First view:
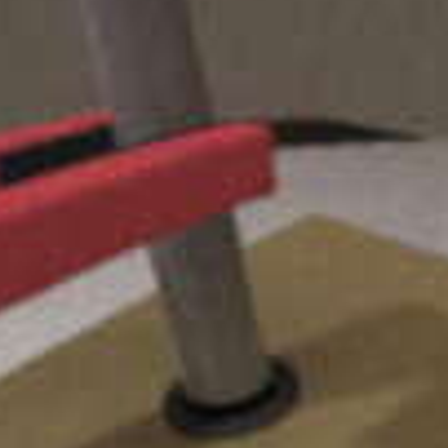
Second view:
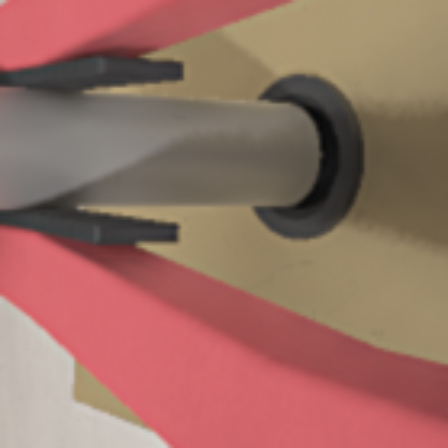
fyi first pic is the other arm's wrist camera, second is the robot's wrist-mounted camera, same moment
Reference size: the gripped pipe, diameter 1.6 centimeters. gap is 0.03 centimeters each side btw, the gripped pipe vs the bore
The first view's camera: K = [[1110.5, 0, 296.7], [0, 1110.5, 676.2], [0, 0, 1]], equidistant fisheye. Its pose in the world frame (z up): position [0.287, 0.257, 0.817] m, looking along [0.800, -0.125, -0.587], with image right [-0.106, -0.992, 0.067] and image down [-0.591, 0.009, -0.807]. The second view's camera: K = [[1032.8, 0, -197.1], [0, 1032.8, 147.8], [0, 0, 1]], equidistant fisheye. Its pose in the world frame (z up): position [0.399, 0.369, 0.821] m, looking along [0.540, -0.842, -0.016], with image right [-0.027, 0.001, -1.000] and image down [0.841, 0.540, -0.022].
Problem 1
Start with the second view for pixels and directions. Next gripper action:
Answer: It's lined up and straight, so guide it straight in.
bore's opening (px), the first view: (229, 389)
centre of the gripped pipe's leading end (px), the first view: (227, 379)
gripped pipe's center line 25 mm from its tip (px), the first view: (197, 259)
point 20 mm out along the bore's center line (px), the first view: (206, 296)
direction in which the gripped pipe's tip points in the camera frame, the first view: [0.17, 0.67, 0.72]
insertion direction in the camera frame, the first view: [0.17, 0.67, 0.72]
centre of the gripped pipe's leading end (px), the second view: (283, 154)
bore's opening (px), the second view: (294, 156)
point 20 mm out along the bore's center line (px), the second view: (201, 154)
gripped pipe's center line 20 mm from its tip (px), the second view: (188, 152)
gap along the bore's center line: 3 mm
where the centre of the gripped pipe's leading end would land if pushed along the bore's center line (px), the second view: (294, 154)
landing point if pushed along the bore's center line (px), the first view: (230, 390)
